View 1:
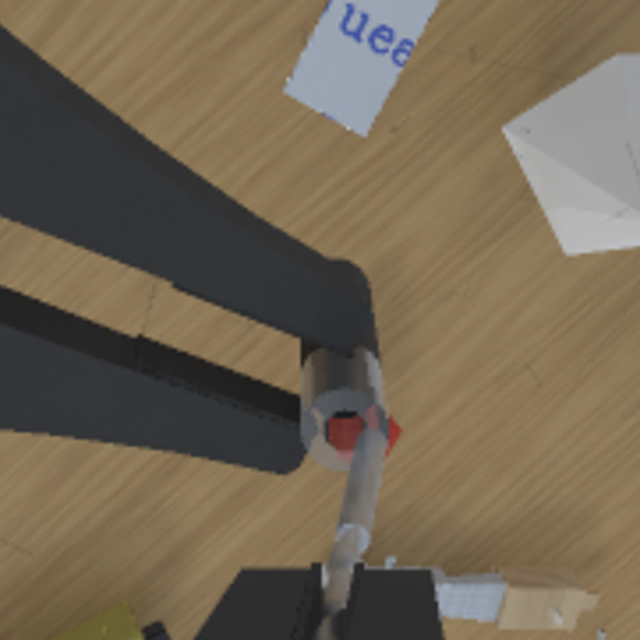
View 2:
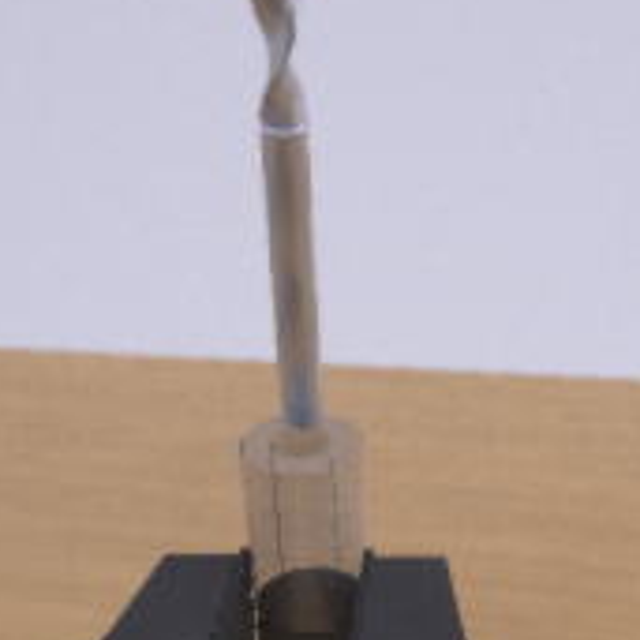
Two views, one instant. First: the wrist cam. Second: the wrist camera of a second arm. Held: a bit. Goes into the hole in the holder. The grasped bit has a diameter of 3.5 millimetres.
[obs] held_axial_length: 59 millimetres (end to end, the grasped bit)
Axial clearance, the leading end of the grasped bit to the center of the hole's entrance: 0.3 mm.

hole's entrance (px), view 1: [345, 431]
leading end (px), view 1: [371, 442]
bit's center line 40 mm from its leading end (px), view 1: [339, 603]
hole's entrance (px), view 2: [300, 442]
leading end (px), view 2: [302, 419]
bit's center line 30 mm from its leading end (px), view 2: [280, 72]
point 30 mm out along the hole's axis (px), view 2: [272, 72]
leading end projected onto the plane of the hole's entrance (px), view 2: [302, 422]
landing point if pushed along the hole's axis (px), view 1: [371, 441]
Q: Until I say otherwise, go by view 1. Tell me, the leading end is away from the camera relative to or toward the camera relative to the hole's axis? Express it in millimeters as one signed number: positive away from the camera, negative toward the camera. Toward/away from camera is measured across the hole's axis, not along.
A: 1.5
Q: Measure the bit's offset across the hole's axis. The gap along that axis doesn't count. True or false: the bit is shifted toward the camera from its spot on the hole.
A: False
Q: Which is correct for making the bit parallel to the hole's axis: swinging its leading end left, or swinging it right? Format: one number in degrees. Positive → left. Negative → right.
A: 6.7
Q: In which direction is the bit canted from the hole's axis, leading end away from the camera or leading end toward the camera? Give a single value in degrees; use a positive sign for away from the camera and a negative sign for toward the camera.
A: 2.2
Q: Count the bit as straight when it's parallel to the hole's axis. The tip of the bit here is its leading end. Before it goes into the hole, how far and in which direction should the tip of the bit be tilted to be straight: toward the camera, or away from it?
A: 2.2° toward the camera
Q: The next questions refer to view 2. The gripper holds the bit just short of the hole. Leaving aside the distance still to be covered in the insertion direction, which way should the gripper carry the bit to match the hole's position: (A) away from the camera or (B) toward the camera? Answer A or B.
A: B
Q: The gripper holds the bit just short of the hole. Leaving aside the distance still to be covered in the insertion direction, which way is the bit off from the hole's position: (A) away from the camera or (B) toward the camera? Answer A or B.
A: A
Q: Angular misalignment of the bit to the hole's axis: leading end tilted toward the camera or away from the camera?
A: away
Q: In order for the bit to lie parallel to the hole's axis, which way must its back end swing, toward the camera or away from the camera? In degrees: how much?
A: away, 7.0°
